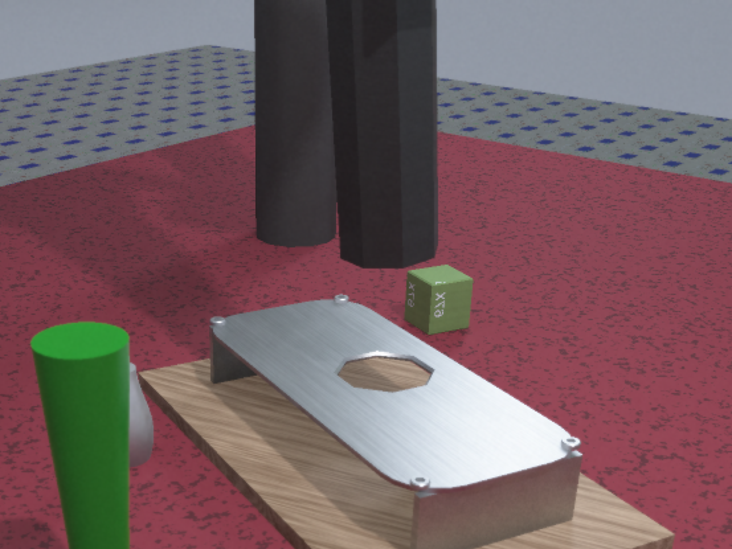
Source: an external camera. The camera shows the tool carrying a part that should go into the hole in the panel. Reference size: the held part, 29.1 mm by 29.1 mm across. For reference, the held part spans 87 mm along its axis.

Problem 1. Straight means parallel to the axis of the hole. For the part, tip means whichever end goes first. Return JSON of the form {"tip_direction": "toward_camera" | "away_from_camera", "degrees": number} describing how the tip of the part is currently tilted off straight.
{"tip_direction": "away_from_camera", "degrees": 2.8}
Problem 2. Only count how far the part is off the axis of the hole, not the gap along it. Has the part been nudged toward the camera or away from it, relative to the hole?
Toward it
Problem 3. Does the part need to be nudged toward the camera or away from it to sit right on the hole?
Away from it
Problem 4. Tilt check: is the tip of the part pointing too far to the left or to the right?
right
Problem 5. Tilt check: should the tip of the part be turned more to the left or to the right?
left
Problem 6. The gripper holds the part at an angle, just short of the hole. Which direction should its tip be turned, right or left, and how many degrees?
Left, 4.7 degrees
